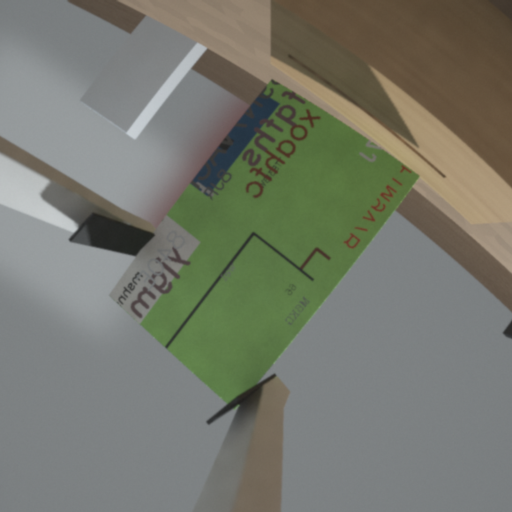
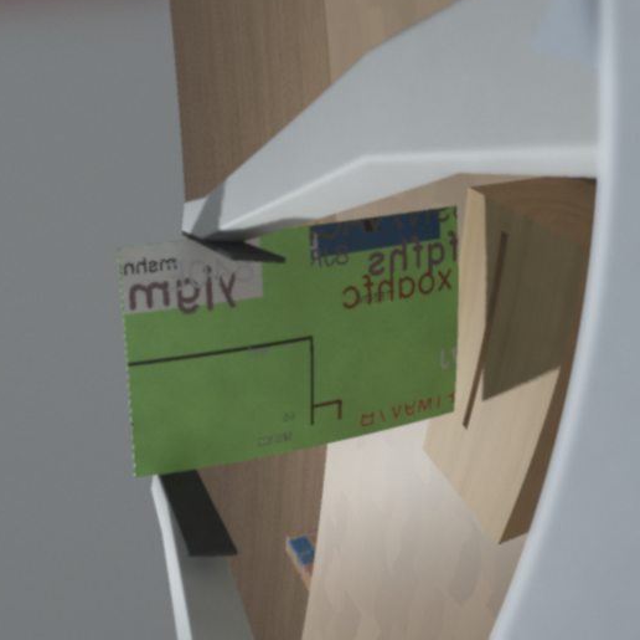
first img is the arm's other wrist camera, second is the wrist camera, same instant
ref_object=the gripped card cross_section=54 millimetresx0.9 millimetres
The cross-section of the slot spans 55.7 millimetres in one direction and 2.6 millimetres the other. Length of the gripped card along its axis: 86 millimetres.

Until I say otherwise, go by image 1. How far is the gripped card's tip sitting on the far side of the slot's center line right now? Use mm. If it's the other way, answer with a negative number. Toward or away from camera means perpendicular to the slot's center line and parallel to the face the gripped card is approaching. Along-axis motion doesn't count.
8
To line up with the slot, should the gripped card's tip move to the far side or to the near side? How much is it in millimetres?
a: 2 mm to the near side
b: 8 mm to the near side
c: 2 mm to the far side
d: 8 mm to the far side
b
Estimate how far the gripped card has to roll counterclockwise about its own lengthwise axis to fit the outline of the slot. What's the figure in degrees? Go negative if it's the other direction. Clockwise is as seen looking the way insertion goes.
-15
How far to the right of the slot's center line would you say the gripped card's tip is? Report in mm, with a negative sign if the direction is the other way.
-4
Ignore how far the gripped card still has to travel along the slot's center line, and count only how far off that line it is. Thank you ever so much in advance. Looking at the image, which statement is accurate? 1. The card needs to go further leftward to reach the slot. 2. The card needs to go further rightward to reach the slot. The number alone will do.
2
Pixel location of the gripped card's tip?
(344, 123)
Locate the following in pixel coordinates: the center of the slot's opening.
(369, 113)
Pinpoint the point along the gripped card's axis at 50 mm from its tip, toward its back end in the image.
(241, 255)
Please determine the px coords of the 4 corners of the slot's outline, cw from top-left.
(288, 53), (446, 176), (443, 178), (288, 57)
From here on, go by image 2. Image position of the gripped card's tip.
(457, 312)
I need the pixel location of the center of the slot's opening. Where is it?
(486, 337)
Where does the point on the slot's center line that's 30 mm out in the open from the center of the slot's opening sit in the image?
(387, 361)
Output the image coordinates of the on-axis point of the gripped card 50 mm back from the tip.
(281, 346)
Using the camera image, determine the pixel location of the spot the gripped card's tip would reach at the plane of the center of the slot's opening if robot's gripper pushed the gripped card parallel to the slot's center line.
(471, 309)
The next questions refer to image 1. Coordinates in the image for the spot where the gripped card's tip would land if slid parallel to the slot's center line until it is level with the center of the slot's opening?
(352, 112)
